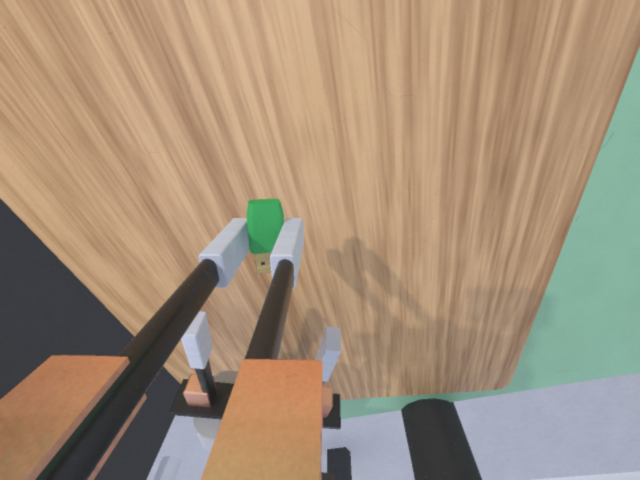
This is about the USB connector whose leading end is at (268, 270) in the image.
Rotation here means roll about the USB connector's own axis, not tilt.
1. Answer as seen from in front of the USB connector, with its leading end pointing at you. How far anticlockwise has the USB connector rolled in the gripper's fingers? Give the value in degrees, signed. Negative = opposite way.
-20
